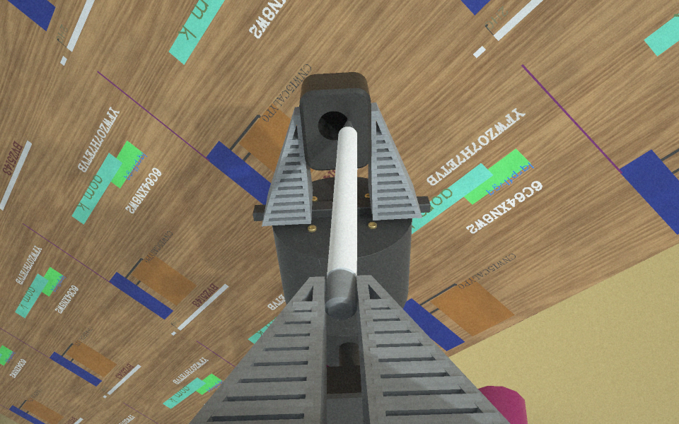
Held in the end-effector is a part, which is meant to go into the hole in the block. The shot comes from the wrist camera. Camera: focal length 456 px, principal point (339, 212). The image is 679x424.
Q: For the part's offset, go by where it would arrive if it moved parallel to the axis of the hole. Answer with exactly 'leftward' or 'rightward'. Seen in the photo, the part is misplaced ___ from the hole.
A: rightward

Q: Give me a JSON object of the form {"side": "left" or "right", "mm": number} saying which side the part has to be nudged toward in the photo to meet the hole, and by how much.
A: {"side": "left", "mm": 7}

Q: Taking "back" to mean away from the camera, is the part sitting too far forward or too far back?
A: too far forward

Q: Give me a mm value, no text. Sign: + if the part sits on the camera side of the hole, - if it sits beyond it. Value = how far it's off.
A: 3

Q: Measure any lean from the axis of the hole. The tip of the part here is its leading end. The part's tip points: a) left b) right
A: b

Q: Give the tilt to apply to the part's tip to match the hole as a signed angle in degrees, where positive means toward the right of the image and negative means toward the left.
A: -3°

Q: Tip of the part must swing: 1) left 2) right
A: 1
